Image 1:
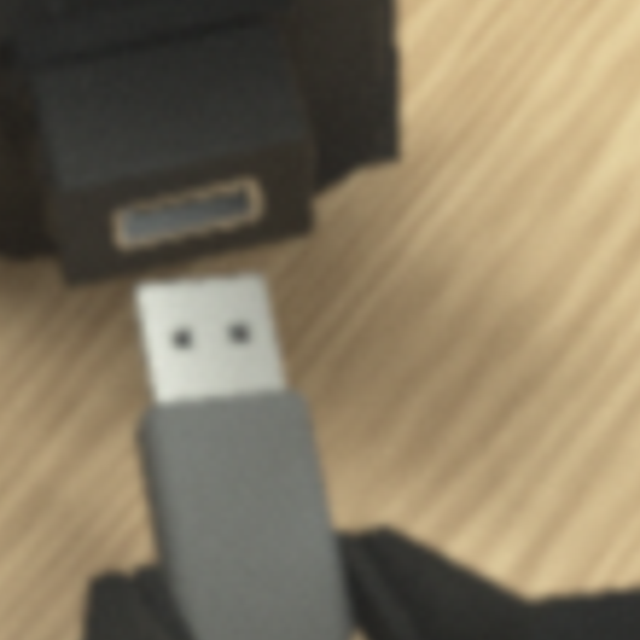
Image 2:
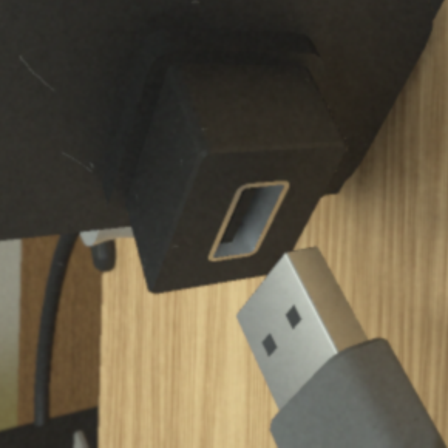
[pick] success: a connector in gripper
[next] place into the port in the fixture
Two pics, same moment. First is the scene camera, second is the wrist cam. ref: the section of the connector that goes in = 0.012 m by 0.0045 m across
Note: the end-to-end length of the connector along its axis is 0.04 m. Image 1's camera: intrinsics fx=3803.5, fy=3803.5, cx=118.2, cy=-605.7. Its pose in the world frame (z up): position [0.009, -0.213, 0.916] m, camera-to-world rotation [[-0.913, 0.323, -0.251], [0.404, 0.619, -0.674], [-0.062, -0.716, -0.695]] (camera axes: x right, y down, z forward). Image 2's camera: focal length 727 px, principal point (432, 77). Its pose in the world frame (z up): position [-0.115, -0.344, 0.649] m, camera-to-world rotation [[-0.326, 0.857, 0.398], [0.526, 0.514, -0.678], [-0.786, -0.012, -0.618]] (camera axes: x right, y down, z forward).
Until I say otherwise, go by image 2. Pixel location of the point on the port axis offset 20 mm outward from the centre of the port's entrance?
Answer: (309, 384)
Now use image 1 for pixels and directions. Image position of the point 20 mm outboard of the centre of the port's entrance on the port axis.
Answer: (237, 398)
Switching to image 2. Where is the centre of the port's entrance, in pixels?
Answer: (247, 221)
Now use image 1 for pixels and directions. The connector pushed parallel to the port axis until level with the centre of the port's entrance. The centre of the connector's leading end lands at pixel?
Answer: (178, 222)
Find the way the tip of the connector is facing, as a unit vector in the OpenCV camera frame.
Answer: [-0.16, -0.77, 0.62]
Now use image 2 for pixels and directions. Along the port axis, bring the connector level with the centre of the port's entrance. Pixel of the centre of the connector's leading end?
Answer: (254, 225)
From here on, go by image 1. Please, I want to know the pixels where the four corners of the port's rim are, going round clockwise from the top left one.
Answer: (120, 213), (250, 184), (252, 214), (123, 243)
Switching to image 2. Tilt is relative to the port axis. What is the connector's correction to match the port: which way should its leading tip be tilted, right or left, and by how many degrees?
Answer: Right, 5 degrees
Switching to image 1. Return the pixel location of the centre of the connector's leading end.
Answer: (196, 290)
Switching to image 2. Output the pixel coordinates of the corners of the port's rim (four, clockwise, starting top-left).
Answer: (243, 187), (285, 183), (252, 252), (212, 258)
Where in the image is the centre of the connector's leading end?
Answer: (275, 280)
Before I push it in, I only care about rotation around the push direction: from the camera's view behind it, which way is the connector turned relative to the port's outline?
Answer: Clockwise
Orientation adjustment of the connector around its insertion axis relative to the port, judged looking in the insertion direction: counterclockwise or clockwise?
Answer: counterclockwise
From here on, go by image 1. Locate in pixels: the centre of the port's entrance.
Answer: (186, 214)
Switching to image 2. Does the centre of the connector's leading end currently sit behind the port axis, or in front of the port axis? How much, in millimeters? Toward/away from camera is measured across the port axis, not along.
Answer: 1.3 mm behind
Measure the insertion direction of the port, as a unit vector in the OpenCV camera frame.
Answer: [-0.45, -0.68, 0.58]
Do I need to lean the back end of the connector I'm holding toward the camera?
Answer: Yes.
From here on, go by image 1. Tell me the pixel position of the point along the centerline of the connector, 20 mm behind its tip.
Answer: (235, 496)
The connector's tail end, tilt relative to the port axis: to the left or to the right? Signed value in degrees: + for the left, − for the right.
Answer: 4
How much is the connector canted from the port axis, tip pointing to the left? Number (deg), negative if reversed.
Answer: -4
